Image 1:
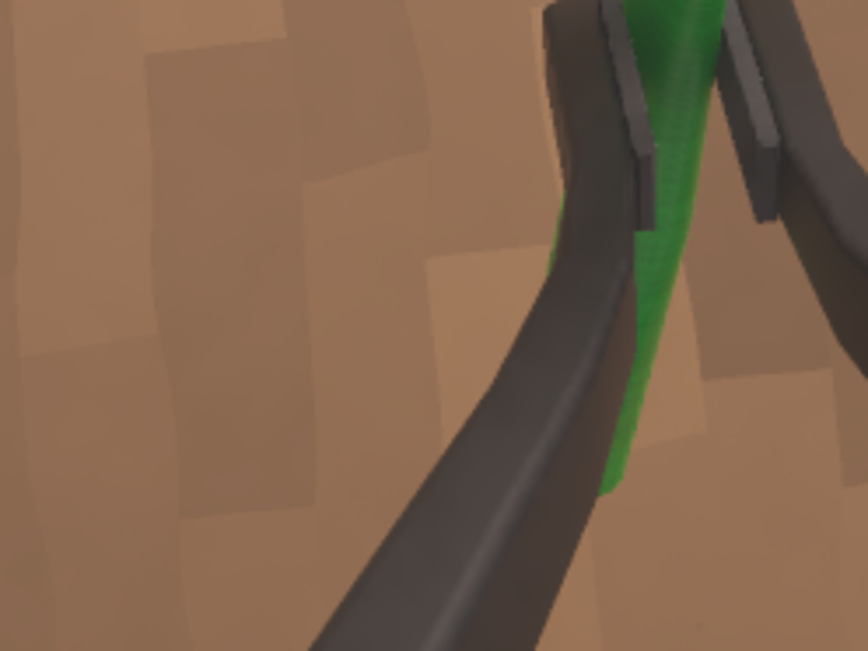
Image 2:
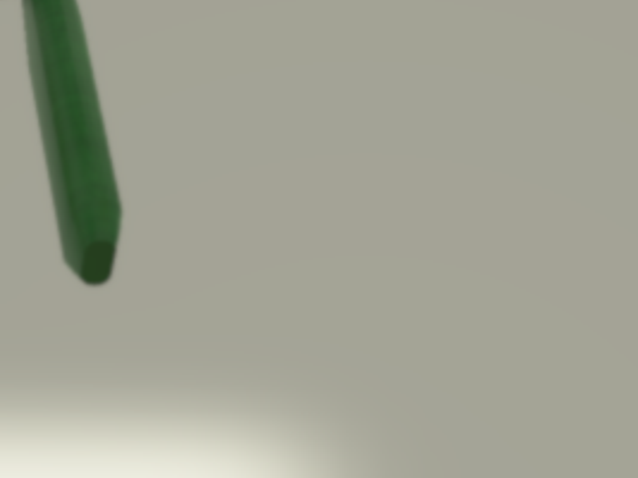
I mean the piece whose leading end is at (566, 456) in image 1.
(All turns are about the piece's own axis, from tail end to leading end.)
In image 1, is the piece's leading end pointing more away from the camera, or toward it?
Away
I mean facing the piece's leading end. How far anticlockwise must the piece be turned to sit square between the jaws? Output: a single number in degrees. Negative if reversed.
16.0
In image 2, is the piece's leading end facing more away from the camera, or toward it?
Toward
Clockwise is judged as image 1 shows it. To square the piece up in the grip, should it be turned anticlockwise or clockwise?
Clockwise
